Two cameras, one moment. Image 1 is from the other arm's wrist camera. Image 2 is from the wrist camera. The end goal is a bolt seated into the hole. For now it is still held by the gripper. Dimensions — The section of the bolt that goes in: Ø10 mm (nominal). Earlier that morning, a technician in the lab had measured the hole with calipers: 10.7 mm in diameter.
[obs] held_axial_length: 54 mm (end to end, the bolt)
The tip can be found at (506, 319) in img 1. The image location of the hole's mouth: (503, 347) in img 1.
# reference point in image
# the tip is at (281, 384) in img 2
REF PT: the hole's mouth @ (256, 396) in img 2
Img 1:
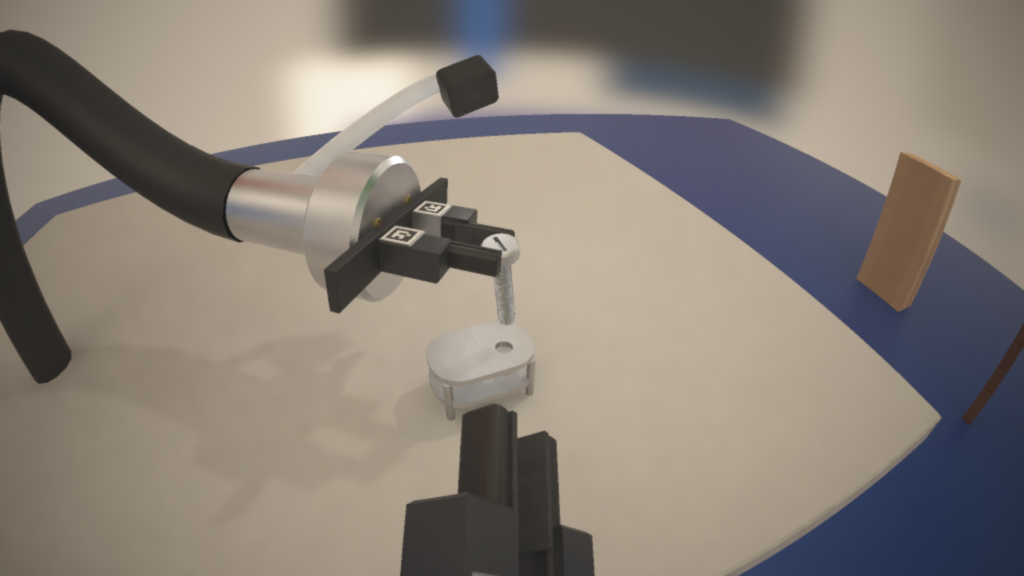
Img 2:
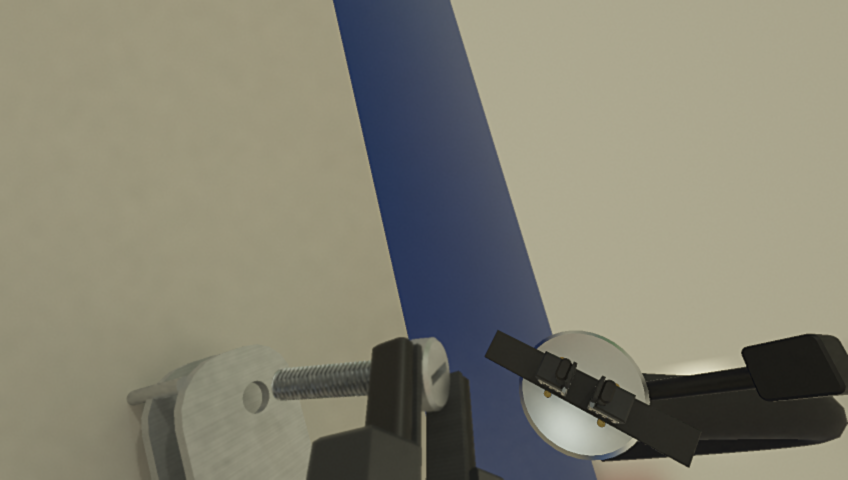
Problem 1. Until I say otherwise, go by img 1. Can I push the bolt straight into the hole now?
No. Tilt the bolt's back end 4 degrees right and 9 degrees away from the camera, pivoting on its tip. Shift the bolt 1.4 mm left and 4.3 mm toward the camera. Then slide it straight in.
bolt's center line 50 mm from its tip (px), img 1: (500, 250)
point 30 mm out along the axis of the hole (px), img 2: (320, 383)
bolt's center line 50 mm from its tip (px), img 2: (426, 373)
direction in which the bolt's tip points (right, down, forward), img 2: [-0.92, 0.18, 0.34]
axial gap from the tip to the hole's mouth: 17.2 mm
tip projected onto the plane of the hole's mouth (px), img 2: (246, 391)
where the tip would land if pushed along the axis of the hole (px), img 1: (506, 342)
